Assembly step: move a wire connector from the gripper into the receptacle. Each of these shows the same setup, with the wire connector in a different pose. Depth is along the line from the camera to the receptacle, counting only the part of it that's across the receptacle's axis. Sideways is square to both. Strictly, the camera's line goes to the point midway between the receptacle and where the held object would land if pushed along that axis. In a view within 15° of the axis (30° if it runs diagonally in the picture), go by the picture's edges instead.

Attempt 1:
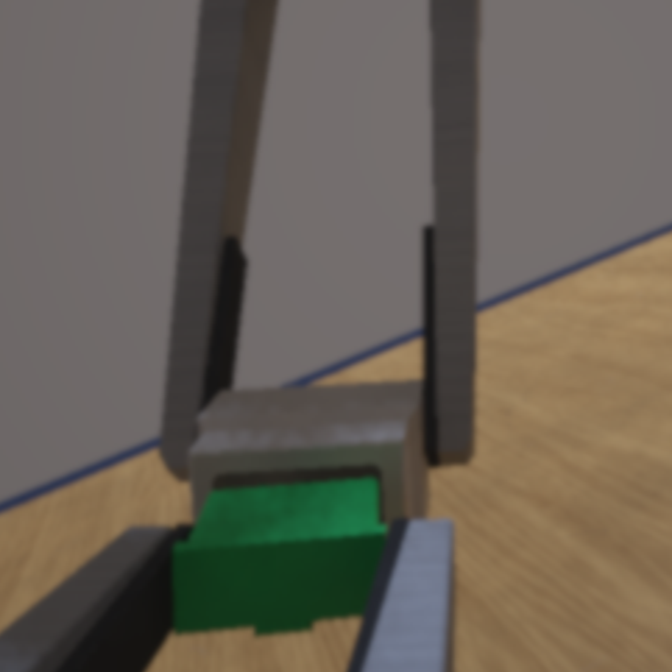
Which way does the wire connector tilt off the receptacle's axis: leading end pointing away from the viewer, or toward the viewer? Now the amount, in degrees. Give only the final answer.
Away, 3.1°
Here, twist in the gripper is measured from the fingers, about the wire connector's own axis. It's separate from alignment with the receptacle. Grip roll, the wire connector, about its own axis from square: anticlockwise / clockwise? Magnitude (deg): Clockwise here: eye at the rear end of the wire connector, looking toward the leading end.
0.0°
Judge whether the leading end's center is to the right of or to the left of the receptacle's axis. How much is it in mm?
Right, 0.3 mm

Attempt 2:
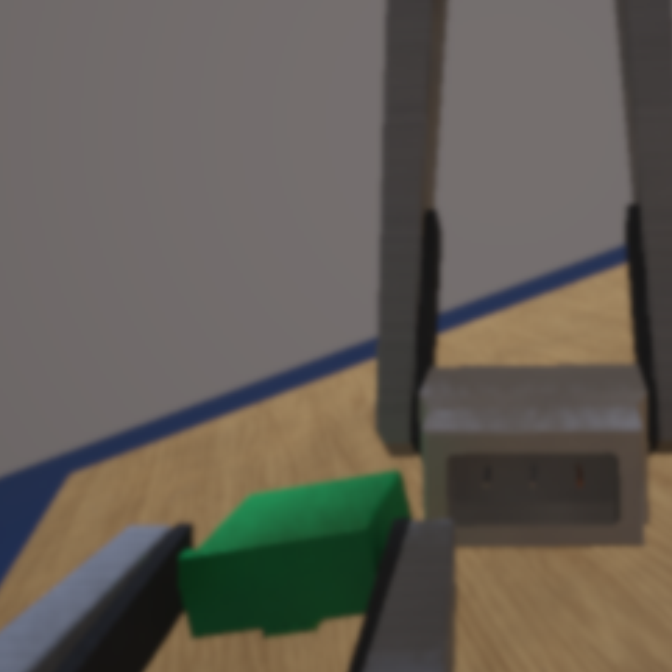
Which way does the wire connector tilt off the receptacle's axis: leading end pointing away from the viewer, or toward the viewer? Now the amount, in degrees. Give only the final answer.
Toward, 1.8°
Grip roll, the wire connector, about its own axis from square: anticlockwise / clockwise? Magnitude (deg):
Anticlockwise, 11.3°
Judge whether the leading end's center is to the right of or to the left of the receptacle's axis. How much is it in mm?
Left, 23.6 mm

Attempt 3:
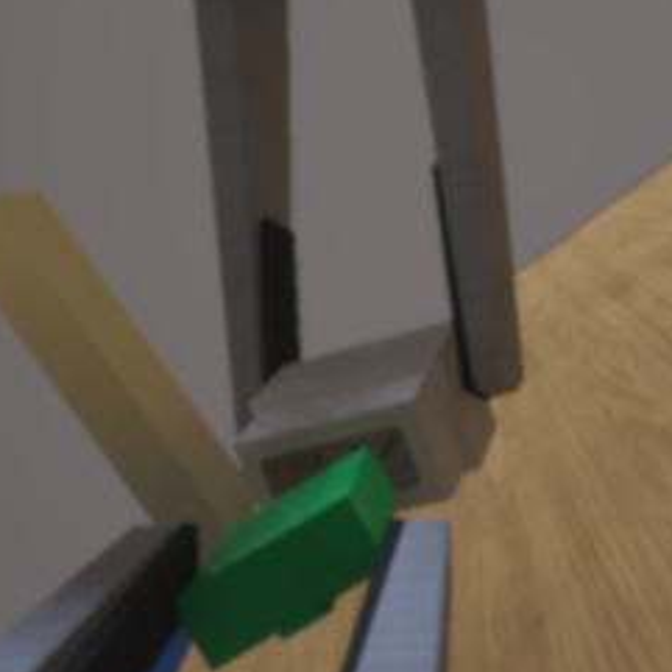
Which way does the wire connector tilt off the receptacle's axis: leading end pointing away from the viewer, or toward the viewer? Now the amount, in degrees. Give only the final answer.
Away, 14.2°
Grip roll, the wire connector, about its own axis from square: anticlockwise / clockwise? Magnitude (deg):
Anticlockwise, 29.7°
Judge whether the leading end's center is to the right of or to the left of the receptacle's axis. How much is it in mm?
Right, 0.1 mm

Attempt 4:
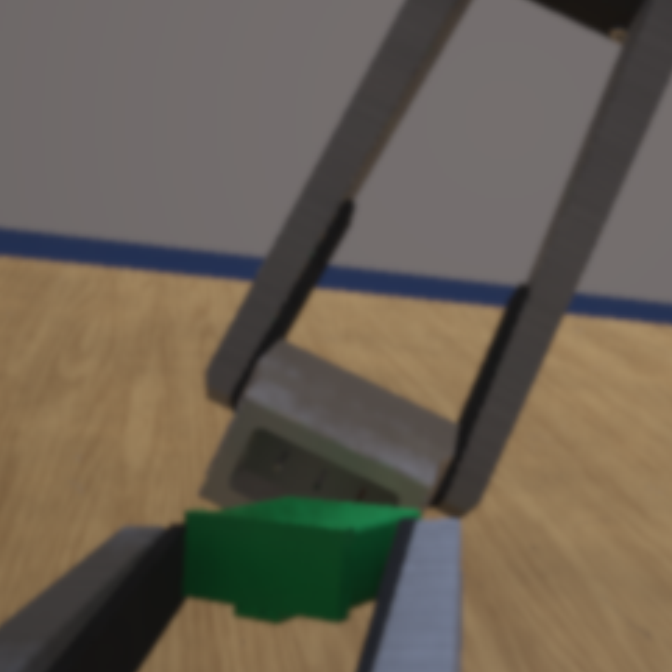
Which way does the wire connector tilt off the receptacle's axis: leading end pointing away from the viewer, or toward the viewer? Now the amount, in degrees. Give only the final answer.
Away, 1.8°
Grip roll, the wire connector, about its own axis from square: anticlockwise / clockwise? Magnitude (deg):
Clockwise, 2.4°
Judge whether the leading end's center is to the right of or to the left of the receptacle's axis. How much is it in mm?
Right, 6.8 mm

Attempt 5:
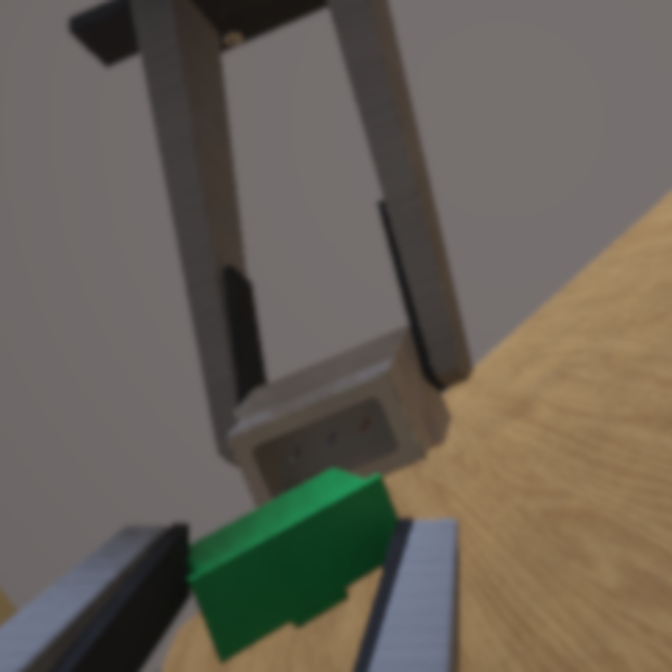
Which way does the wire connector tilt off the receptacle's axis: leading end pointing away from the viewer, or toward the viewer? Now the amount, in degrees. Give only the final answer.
Away, 27.4°
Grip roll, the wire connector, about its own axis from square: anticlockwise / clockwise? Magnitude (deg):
Anticlockwise, 23.1°
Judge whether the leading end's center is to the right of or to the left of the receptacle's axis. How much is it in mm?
Right, 0.2 mm

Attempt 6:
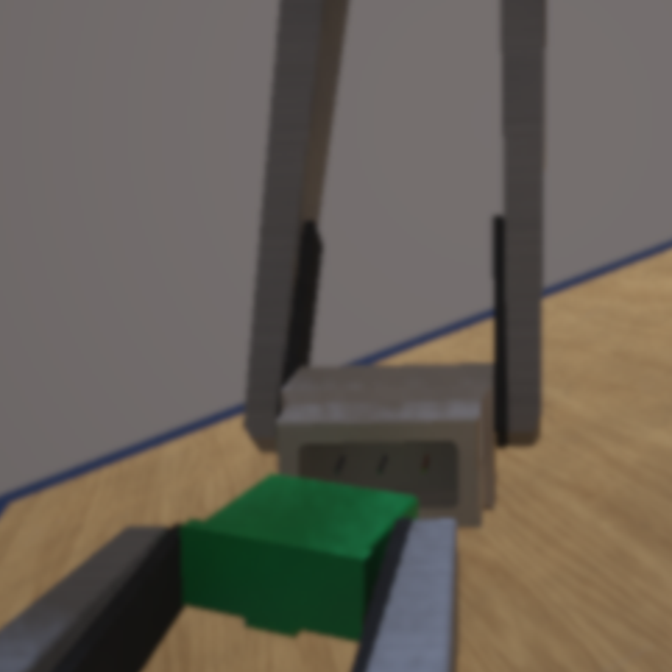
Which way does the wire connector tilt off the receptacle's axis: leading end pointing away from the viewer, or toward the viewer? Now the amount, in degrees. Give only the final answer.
Toward, 6.6°
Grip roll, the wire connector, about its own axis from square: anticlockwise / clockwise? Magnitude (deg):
Clockwise, 3.2°
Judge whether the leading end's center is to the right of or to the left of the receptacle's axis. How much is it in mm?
Left, 2.5 mm

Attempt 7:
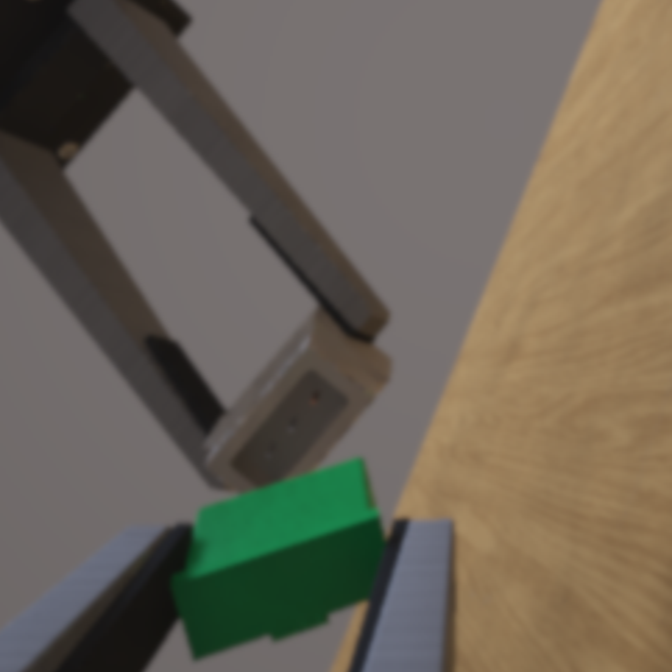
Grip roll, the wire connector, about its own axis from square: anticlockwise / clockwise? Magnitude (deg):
Anticlockwise, 11.8°
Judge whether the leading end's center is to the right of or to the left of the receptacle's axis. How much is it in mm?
Right, 3.9 mm

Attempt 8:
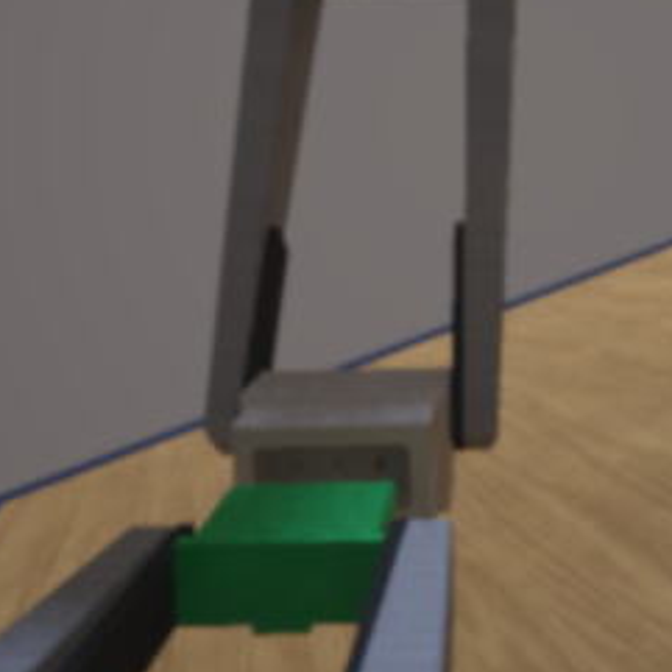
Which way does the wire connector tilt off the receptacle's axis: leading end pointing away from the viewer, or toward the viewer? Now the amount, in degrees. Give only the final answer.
0.0°
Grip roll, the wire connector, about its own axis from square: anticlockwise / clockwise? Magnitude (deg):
0.0°
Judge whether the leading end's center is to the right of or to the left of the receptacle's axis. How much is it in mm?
0.0 mm
